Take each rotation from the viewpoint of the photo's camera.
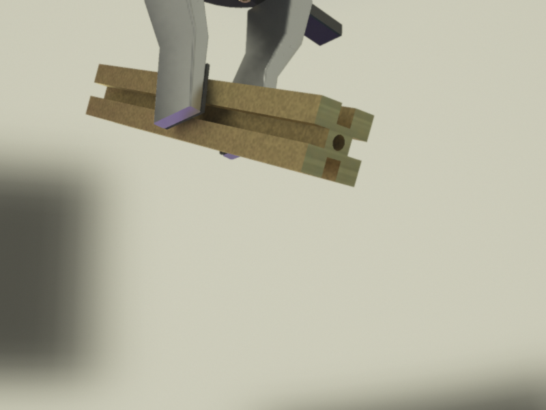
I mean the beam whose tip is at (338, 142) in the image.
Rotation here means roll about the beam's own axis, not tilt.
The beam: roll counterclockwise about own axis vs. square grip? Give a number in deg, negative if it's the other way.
+7.5
